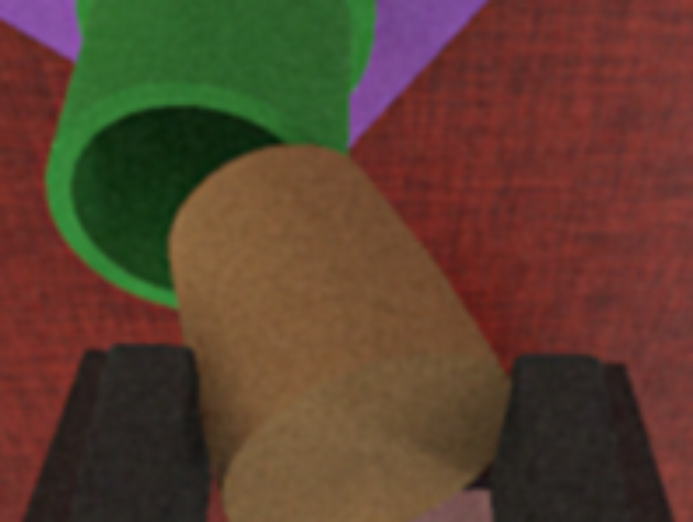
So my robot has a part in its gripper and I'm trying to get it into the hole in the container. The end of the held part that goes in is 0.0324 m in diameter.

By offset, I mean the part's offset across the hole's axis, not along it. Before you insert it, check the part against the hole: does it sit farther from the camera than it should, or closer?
Closer

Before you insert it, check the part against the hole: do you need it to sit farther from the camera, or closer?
Farther

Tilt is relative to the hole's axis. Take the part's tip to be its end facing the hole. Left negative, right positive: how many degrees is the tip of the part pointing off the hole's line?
-21°

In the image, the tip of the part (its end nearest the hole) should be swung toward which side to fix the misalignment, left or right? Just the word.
right

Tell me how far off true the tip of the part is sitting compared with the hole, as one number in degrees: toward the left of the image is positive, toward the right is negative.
21°

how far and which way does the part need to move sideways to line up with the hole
10 mm left

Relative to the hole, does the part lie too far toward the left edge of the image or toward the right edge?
It lies too far toward the right edge.

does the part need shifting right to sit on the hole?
no
